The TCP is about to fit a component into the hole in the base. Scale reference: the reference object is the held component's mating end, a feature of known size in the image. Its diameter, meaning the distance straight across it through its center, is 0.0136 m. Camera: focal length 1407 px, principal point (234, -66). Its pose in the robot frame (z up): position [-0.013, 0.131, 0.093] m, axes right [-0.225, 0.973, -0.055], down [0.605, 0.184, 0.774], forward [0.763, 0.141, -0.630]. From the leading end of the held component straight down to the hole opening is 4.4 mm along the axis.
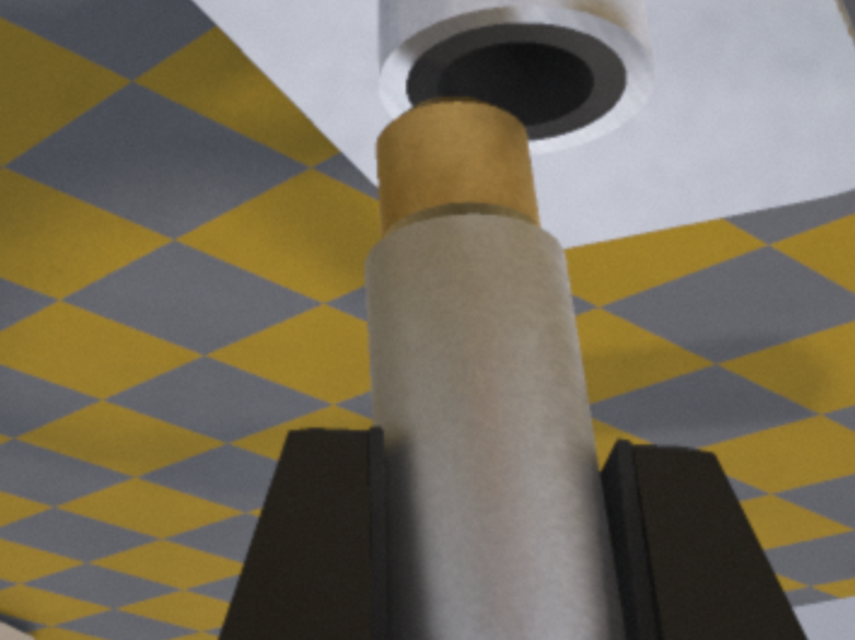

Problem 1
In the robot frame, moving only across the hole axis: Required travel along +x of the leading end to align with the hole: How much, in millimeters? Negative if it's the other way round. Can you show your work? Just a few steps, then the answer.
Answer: Move right ≈ 6.2 mm, along [-0.39, 0.92, 0.00]
Move farther from the camera ≈ 0.6 mm, along [0.92, 0.39, 0.00]
x: 6.2 × -0.39 + 0.6 × 0.92 = -1.9 mm
Final answer: -1.9
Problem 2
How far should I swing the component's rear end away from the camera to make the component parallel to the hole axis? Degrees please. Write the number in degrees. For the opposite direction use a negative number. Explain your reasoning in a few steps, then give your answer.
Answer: Leading end at (449, 126)
30 mm back along its center line: (483, 452)
If it were straight, that would be at (464, 458)
The difference has a component of 4.3 px closer to the camera
At about 4.53 px/mm, that's 4.3 / 4.53 = 0.9 mm
Its rear end leans asin(0.9 / 30) = 2° that way, so its leading end points farther from the camera
Final answer: 2
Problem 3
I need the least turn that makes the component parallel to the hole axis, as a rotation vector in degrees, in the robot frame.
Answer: [2, 3, 0]
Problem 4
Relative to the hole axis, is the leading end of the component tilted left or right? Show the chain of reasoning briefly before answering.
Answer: Leading end at (449, 126)
30 mm back along its center line: (483, 452)
If it were straight, that would be at (464, 458)
The difference has a component of 19.5 px right
At about 13.08 px/mm, that's 19.5 / 13.08 = 1.5 mm
Its rear end leans asin(1.5 / 30) = 3° that way, so its leading end points left
Final answer: left
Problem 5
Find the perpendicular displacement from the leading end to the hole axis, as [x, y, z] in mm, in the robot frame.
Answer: [-1.8, 6.0, 0.0]
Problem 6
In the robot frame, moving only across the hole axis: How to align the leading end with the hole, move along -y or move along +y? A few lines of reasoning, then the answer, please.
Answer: Move right ≈ 6.2 mm, along [-0.39, 0.92, 0.00]
Move farther from the camera ≈ 0.6 mm, along [0.92, 0.39, 0.00]
y: 6.2 × 0.92 + 0.6 × 0.39 = 5.9 mm
Final answer: +y
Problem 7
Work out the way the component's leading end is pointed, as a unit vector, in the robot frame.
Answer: [0.05, -0.03, -1.00]
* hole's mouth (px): (514, 85)
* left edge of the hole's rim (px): (437, 89)
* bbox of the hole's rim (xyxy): [437, 41, 594, 126]
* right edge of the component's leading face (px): (501, 121)
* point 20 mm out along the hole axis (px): (531, 286)
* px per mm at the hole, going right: 11.0
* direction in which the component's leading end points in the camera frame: [0.01, -0.75, 0.66]
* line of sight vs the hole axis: 57 degrees
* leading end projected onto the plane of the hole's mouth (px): (447, 85)
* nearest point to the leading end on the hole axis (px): (518, 126)
